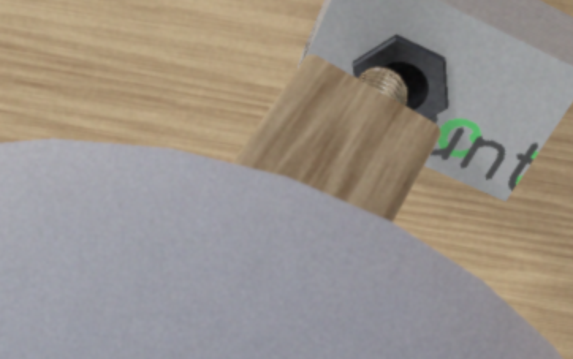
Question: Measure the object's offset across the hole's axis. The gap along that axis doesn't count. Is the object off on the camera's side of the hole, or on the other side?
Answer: the camera's side
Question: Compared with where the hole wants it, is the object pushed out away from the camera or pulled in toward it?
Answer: Pulled in
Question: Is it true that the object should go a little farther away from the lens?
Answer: Yes
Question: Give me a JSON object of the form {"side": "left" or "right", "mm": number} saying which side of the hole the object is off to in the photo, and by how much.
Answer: {"side": "left", "mm": 3.3}
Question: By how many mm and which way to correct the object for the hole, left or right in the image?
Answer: 3.3 mm right
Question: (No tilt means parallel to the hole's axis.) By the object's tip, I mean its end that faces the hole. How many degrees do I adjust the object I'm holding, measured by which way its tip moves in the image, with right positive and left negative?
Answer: -11°
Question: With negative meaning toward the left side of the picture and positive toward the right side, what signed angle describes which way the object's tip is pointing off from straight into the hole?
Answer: +11°
